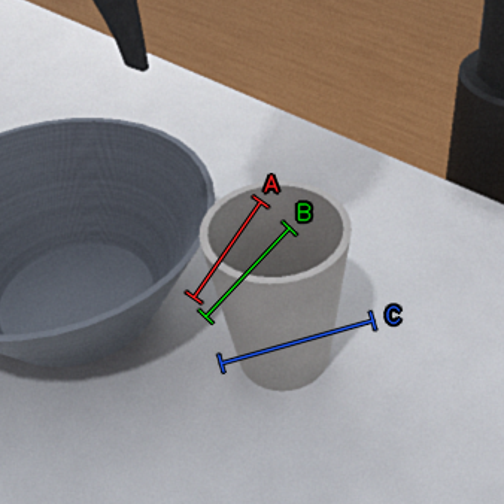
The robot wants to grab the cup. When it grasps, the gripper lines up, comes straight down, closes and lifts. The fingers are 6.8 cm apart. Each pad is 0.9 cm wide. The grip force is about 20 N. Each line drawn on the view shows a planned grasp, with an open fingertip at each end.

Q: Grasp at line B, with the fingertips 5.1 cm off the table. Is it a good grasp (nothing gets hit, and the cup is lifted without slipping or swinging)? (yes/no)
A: yes
